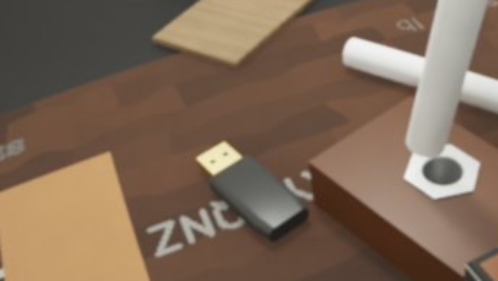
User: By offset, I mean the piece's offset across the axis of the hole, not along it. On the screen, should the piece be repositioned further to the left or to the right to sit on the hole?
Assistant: It should be repositioned further to the right.
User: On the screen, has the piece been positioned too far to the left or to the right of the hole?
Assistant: It has been positioned too far to the left.
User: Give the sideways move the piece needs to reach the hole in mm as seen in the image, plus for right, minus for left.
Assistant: +5.4 mm
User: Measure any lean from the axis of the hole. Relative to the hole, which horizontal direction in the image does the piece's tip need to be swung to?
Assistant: Right
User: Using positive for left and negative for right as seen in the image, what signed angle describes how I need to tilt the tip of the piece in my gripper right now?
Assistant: -9°
